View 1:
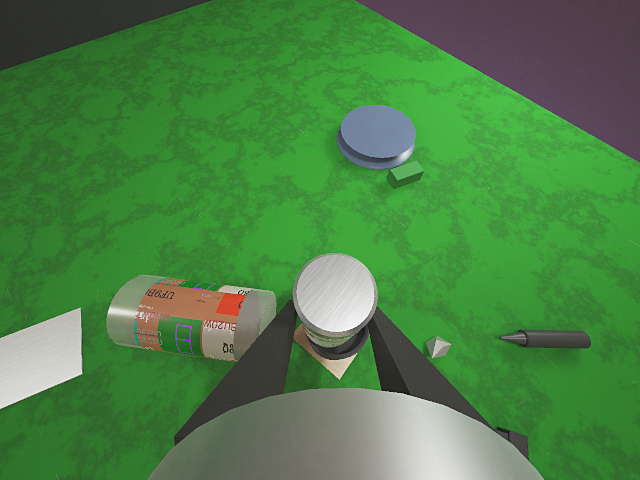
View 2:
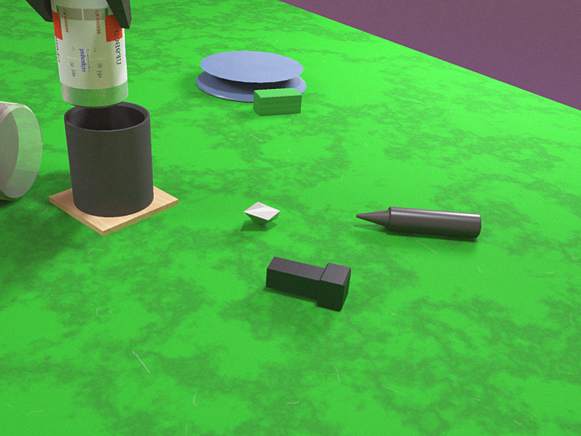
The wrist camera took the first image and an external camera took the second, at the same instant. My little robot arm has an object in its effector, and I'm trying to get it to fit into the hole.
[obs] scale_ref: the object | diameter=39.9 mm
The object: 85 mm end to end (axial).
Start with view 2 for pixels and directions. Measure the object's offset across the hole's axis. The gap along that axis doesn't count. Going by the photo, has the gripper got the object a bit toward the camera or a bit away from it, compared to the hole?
A bit away from the camera, 3.1 mm.
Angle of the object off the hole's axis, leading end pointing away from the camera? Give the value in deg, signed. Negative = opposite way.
0
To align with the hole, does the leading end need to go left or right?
Right
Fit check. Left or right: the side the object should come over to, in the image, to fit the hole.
Right
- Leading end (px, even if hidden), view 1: (328, 319)
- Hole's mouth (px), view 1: (337, 322)
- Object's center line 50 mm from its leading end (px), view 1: (331, 306)
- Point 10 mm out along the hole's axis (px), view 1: (337, 321)
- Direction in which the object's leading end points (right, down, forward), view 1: [0.00, 0.44, 0.90]
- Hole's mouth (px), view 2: (107, 115)
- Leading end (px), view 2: (95, 98)
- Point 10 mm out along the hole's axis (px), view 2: (106, 100)
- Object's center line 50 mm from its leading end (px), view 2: (88, 17)
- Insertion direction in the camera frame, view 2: [-0.07, 0.86, 0.50]
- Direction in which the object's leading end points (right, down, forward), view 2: [-0.07, 0.86, 0.50]
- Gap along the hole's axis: 10.4 mm
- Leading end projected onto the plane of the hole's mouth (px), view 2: (97, 113)
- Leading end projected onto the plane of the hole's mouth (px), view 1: (328, 321)
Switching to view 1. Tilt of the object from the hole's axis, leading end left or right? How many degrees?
0 degrees
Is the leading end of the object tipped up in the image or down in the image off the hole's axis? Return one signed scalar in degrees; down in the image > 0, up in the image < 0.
0
